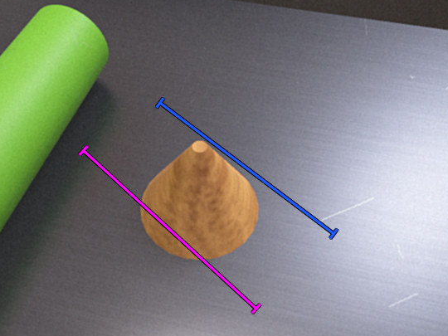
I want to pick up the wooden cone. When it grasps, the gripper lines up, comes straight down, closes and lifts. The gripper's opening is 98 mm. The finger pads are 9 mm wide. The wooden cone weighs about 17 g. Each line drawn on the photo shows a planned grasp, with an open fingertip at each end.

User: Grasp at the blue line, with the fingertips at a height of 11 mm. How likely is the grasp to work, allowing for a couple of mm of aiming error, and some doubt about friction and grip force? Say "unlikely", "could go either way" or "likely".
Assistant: unlikely
